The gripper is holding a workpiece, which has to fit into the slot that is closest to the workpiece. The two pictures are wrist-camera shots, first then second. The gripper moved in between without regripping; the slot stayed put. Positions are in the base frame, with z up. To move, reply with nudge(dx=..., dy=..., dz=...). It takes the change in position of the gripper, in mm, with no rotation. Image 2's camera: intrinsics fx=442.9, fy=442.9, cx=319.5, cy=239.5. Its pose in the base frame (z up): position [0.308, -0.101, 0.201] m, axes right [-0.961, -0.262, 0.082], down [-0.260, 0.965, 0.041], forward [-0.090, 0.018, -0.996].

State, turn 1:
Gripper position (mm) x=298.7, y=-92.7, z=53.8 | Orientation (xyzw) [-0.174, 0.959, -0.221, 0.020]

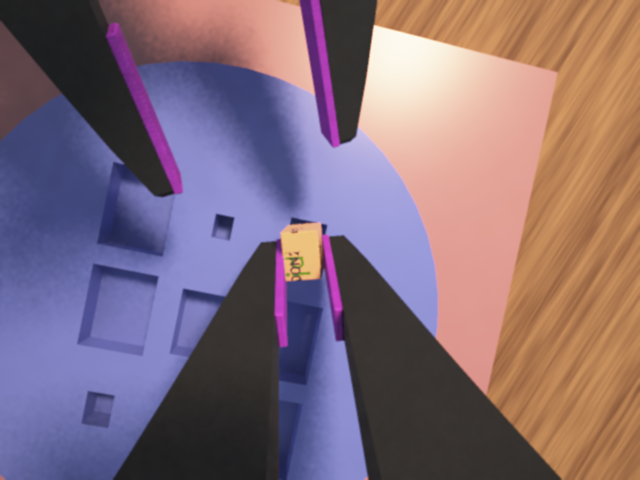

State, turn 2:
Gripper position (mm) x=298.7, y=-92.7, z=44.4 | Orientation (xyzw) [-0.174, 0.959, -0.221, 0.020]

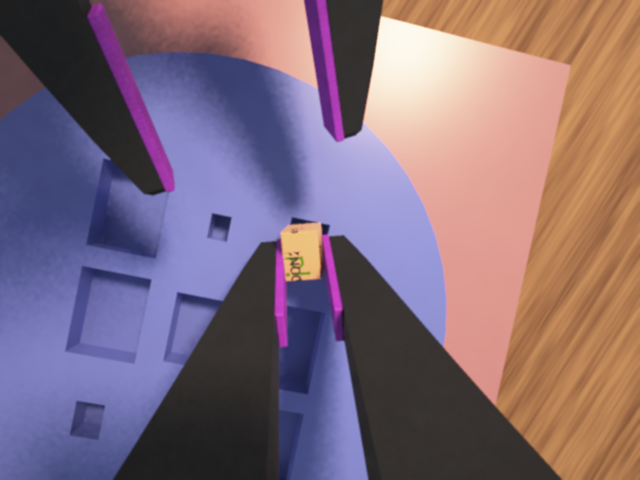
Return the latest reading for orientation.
[-0.174, 0.959, -0.221, 0.020]

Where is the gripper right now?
x=298.7, y=-92.7, z=44.4
